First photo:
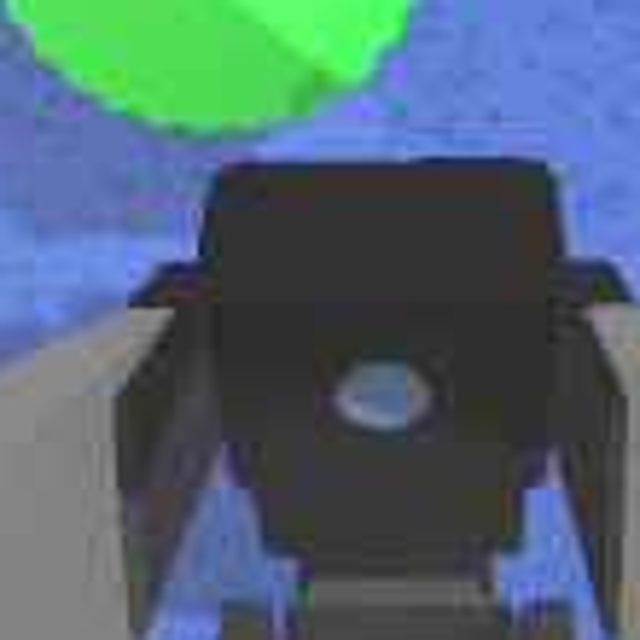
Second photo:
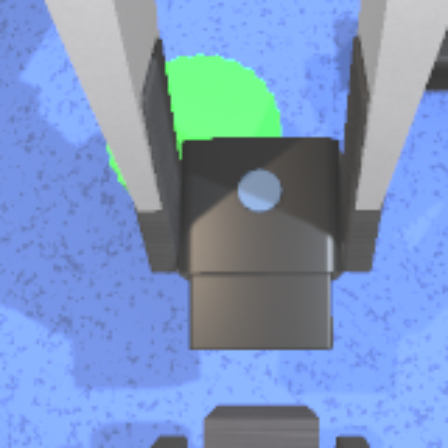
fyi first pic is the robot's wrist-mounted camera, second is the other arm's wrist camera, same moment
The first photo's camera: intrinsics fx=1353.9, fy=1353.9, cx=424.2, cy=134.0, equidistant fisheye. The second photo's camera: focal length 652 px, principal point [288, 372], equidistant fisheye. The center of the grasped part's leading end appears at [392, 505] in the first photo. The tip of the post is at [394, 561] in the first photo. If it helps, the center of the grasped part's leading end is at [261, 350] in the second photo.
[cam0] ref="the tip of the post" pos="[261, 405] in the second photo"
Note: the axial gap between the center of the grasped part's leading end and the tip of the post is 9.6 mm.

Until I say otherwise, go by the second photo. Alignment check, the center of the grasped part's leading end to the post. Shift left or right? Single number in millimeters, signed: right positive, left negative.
0

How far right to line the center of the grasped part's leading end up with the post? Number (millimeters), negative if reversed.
0

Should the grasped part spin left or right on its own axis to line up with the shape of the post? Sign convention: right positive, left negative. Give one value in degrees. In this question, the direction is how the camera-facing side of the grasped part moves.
0
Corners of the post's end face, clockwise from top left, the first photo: [317, 544], [472, 543], [473, 577], [315, 578]
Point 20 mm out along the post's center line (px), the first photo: [390, 437]
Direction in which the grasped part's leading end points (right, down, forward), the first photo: [0.01, 0.78, 0.62]
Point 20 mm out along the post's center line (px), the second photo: [261, 290]
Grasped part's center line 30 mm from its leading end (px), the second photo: [261, 181]
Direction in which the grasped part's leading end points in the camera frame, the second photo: [0.00, 1.00, 0.04]
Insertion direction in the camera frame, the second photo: [0.00, 1.00, 0.04]
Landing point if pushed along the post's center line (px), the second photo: [261, 405]
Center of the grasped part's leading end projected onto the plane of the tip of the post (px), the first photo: [394, 561]

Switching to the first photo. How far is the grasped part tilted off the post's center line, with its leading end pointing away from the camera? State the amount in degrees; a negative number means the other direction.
0
